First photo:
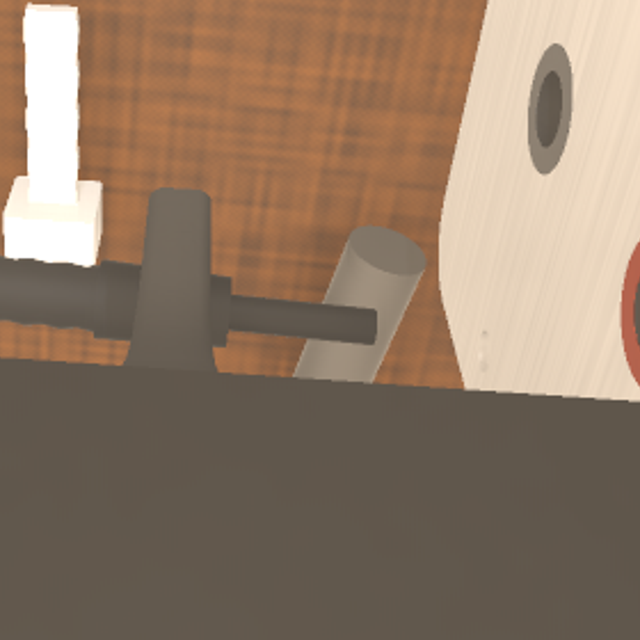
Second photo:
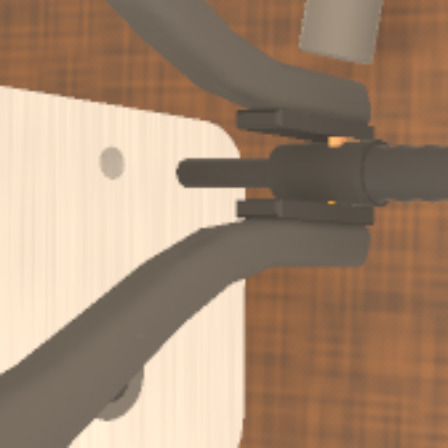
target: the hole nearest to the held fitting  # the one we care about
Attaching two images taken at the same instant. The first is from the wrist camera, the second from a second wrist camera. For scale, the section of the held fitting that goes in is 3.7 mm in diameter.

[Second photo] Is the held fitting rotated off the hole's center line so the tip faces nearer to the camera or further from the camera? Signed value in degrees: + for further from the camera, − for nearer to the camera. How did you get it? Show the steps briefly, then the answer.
If it were straight, the held fitting would be seen about 49° from end-on
It's seen about 50° from end-on
Its rear end leans 50 - 49 = 1° further from the camera, so its tip points nearer to the camera
=> -1

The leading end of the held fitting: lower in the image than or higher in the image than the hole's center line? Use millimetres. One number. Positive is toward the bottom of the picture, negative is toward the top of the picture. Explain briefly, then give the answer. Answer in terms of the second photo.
Tip at [185, 173], hole at [112, 162]
Gap along the axis ≈ 11.1 mm
Pushed straight in, it lands at [116, 174]
Its miss has a component of 11.4 px toward the bottom of the picture
Scale that way ≈ 7.73 px/mm
Offset = 11.4 / 7.73 = 1.5 mm
=> 1.5

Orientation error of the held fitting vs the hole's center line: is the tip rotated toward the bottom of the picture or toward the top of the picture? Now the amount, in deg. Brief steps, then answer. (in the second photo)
Tip at [185, 173]
30 mm back along its center line: [392, 173]
If it were straight, that would be at [389, 170]
The difference has a component of 2.9 px toward the bottom of the picture
At about 8.32 px/mm, that's 2.9 / 8.32 = 0.3 mm
Its rear end leans asin(0.3 / 30) = 1° that way, so its tip points toward the top of the picture
=> up, 1°
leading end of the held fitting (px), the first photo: [374, 327]
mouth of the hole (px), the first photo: [484, 351]
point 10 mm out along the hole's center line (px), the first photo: [384, 343]
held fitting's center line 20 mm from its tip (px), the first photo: [177, 306]
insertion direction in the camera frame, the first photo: [1.00, 0.07, -0.06]
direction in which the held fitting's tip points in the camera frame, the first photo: [0.99, 0.09, -0.07]
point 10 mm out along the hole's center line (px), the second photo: [175, 161]
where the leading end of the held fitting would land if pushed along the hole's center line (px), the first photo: [485, 336]
